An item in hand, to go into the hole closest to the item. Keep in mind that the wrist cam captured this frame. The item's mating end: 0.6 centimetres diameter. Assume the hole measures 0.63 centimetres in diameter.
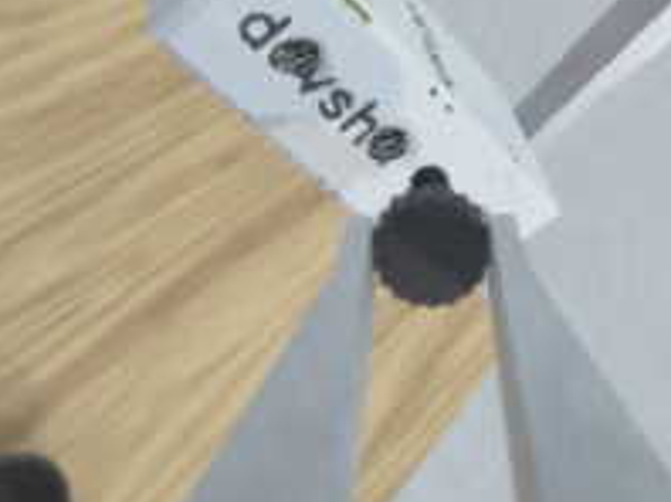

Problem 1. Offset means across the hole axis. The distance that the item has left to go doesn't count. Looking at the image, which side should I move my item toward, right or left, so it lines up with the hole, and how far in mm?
Left, 4.1 mm

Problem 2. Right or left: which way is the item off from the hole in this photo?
It's off to the right.

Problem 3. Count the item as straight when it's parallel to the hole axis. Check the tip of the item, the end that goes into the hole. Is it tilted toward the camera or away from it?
Away from it

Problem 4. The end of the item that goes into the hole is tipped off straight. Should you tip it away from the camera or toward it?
toward

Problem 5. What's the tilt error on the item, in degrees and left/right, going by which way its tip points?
5.7° right

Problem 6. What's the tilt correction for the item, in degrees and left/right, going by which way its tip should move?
5.7° left

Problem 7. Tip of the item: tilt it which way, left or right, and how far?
5.7° to the left
